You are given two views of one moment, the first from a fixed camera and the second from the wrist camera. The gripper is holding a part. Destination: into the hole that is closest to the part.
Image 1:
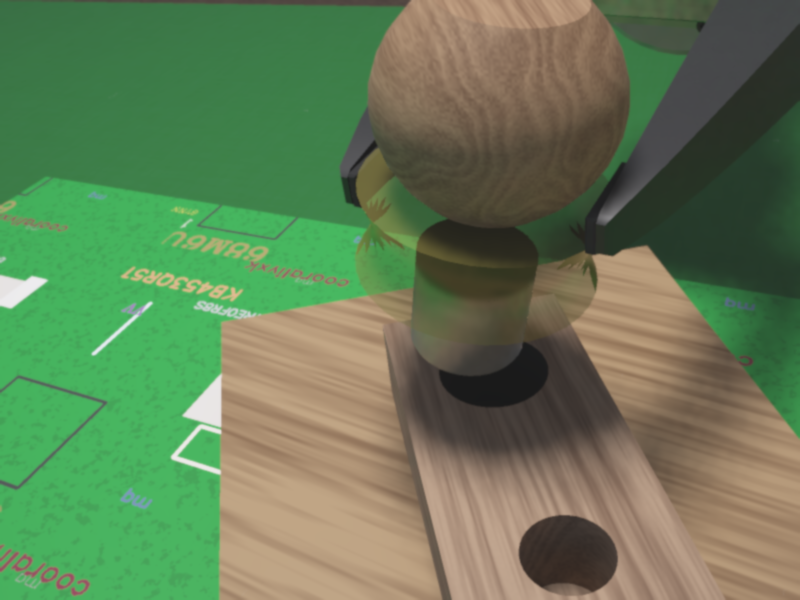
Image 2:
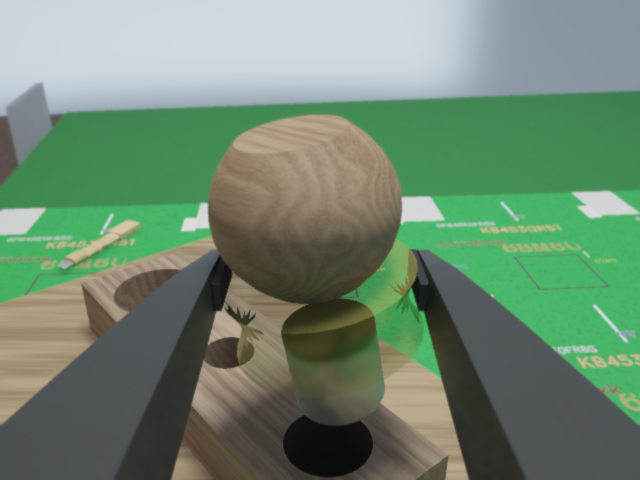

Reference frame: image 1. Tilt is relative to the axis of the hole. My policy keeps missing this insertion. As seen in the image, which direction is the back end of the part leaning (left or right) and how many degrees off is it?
Right, 8 degrees
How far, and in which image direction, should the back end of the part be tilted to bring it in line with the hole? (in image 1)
8° to the left
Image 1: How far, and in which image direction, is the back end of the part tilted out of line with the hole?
8° to the right
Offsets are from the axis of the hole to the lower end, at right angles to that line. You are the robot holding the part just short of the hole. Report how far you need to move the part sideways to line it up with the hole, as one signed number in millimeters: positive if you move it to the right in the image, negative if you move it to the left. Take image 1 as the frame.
+6 mm
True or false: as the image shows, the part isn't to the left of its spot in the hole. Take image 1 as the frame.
False
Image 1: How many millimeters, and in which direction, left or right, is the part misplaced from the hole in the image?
6 mm, left
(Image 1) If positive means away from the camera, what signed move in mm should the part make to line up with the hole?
+3 mm
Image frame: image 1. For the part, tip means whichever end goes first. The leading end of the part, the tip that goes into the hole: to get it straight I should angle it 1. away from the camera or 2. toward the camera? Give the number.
2
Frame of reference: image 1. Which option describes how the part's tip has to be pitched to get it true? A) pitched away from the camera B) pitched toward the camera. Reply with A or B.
B
